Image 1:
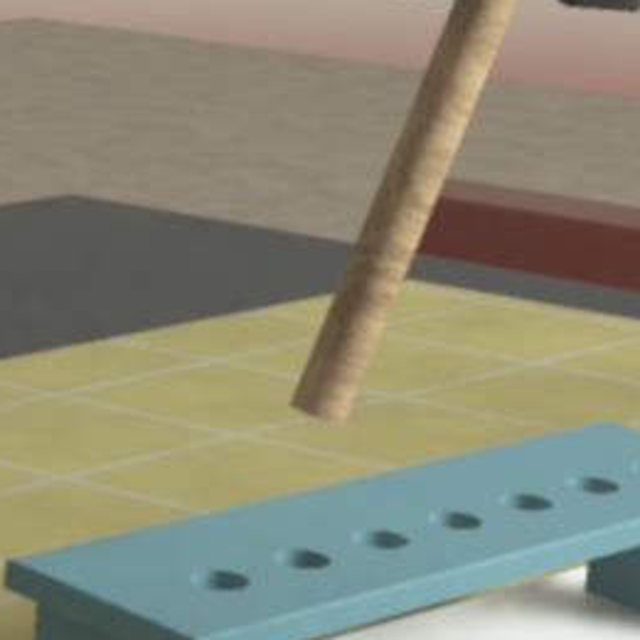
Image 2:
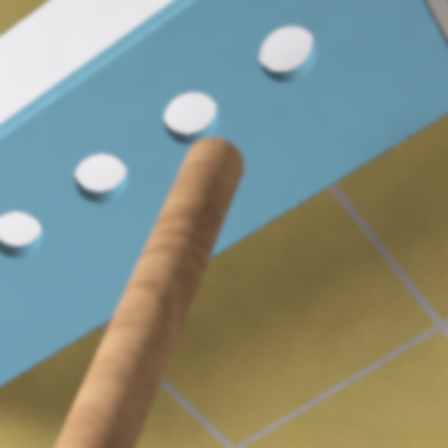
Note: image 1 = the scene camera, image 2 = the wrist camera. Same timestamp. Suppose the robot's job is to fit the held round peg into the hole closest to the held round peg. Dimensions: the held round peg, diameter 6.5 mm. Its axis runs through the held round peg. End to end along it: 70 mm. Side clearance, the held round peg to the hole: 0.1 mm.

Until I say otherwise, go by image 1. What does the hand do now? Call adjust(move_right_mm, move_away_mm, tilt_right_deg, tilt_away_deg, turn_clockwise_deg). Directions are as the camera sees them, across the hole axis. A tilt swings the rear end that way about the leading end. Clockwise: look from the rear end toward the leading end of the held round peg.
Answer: adjust(0.1, 3.3, -16, -10, 0)
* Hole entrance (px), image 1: (302, 559)
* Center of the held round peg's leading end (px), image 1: (316, 415)
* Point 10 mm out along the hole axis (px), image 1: (311, 477)
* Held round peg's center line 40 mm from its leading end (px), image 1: (449, 88)
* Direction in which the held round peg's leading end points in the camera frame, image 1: [-0.38, 0.92, 0.09]
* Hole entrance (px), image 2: (191, 119)
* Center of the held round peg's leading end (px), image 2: (215, 163)
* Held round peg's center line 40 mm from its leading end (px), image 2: (114, 401)
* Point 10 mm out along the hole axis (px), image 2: (199, 156)
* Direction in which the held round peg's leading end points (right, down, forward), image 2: [0.31, -0.70, 0.64]
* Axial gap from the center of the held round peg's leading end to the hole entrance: 18.5 mm
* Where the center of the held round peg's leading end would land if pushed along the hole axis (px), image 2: (200, 94)
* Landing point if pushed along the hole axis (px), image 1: (300, 568)
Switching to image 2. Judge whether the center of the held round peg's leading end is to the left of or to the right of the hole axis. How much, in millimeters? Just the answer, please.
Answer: Right, 1.6 mm
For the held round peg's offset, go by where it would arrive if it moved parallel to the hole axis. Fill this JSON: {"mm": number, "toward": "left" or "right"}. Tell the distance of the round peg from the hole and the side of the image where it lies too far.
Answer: {"mm": 1.6, "toward": "right"}
